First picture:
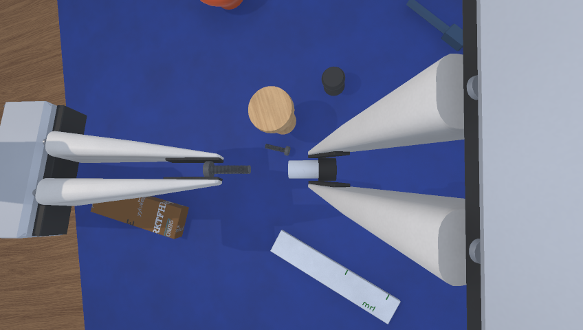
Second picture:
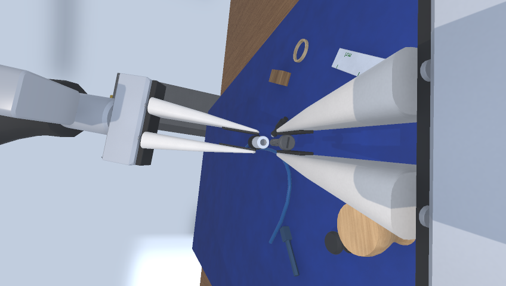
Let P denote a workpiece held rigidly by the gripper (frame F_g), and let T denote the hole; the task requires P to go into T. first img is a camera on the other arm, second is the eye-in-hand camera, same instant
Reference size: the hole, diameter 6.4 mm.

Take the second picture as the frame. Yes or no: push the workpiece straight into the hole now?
Yes. It's lined up and straight, so guide it straight in.
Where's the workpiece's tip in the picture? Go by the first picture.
[250, 169]
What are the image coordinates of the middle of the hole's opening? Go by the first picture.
[288, 169]
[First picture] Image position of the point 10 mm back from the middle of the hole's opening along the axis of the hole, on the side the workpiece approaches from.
[273, 169]
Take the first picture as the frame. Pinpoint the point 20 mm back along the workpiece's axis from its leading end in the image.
[220, 169]
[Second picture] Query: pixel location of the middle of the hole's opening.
[263, 142]
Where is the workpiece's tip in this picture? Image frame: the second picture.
[272, 142]
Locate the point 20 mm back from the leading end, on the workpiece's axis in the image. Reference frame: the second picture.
[282, 142]
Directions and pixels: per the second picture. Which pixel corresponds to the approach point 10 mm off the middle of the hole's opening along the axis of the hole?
[266, 142]
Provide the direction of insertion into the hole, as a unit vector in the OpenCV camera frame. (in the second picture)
[-0.26, 0.00, 0.97]
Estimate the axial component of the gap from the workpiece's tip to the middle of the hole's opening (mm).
26
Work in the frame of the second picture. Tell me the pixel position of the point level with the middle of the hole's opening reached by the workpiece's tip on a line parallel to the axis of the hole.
[263, 142]
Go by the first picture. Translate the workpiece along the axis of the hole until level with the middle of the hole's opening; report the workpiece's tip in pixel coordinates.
[288, 169]
